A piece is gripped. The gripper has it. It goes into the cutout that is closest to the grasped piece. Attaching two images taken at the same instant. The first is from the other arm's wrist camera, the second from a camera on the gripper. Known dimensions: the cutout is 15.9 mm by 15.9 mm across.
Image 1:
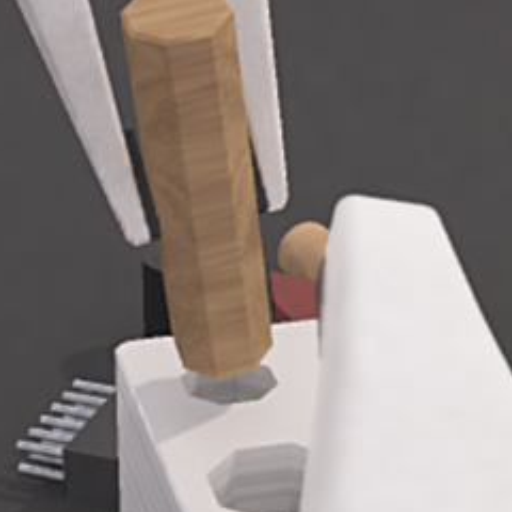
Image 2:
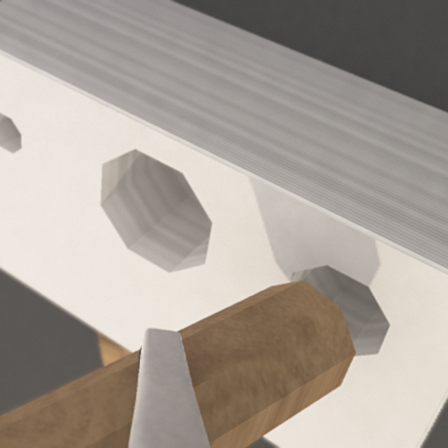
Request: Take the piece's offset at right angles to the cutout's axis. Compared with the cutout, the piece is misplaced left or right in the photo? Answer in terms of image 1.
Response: Left
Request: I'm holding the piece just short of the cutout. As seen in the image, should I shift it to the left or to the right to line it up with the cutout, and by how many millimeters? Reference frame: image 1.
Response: To the right, 0.9 mm
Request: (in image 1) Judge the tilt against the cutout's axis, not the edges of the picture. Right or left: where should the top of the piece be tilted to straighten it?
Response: right
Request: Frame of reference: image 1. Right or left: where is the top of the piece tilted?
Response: left
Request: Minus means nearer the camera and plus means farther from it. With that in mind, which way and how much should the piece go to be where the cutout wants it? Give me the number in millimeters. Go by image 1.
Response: +1.2 mm
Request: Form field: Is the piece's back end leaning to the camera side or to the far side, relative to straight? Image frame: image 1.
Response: The back end leans 15° to the camera side.
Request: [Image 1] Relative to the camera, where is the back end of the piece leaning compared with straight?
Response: Toward the camera
